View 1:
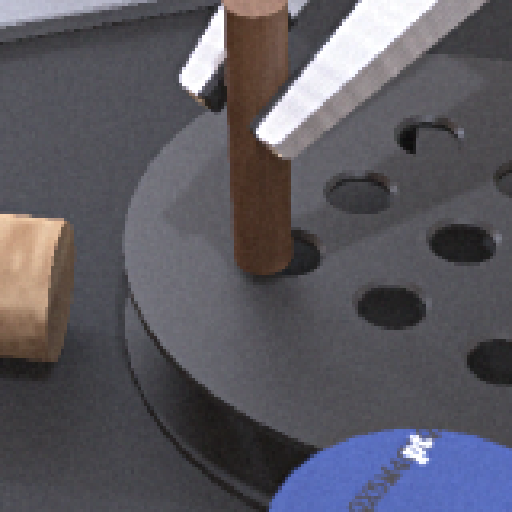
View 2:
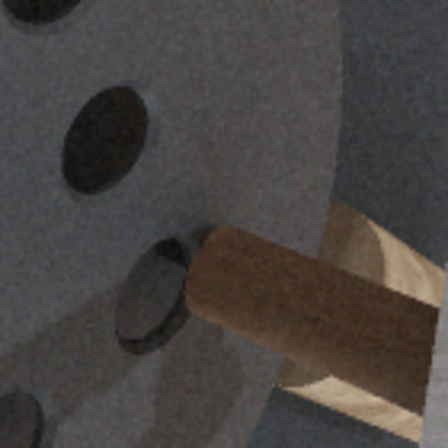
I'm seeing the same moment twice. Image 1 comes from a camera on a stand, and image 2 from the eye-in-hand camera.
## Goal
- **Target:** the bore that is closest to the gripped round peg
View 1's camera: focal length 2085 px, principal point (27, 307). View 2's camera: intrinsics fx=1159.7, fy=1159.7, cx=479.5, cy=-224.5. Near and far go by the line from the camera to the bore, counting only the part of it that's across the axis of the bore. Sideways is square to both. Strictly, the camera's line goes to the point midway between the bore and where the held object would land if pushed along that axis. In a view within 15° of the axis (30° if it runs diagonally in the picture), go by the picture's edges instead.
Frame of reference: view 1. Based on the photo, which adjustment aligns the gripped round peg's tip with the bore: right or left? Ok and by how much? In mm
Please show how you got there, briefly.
Tip at (262, 255), bore at (288, 251)
Gap along the axis ≈ 2.2 mm
Pushed straight in, it lands at (262, 266)
Its miss has a component of 25.3 px left
Scale that way ≈ 6.48 px/mm
Offset = 25.3 / 6.48 = 3.9 mm
Answer: 3.9 mm right
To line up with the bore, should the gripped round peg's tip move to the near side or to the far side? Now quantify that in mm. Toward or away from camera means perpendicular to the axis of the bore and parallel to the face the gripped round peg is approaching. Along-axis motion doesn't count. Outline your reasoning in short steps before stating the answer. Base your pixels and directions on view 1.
View 1: tip at (262, 255), bore at (288, 251)
View 2: tip at (215, 269), bore at (161, 293)
Let g be the gap along the axis, d the offset away from view 1's camera, and s the offset to the right in view 1
s ≈ -3.9 mm
In view 1 it looks -0.7 mm out along the axis: 0.77 g + 0.64 d = -0.7
In view 2 it looks -4.1 mm across the axis (down is positive): 0.99 d + 0.11 s = -4.1
Solving: g = 2.2 mm, d = -3.7 mm
Answer: 3.7 mm to the far side
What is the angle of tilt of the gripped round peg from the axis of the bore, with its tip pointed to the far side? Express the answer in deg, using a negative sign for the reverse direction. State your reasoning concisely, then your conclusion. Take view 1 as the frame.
Tip at (262, 255)
30 mm back along its center line: (258, 98)
If it were straight, that would be at (269, 95)
The difference has a component of 2.4 px to the near side
At about 4.02 px/mm, that's 2.4 / 4.02 = 0.6 mm
Its rear end leans asin(0.6 / 30) = 1° that way, so its tip points to the far side
Answer: 1
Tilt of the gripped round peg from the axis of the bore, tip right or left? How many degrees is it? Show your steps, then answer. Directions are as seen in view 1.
Tip at (262, 255)
30 mm back along its center line: (258, 98)
If it were straight, that would be at (269, 95)
The difference has a component of 10.9 px left
At about 6.96 px/mm, that's 10.9 / 6.96 = 1.6 mm
Its rear end leans asin(1.6 / 30) = 3° that way, so its tip points right
Answer: 3° right
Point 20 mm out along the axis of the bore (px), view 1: (293, 148)
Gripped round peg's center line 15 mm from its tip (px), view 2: (333, 319)
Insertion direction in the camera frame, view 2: [-0.85, -0.11, 0.52]
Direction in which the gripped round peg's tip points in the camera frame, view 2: [-0.87, -0.12, 0.47]
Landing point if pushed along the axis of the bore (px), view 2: (200, 263)
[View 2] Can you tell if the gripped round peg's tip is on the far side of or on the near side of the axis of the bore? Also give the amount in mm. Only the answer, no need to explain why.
3.6 mm to the far side
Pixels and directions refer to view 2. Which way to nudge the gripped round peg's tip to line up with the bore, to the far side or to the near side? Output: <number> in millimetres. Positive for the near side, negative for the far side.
3.6
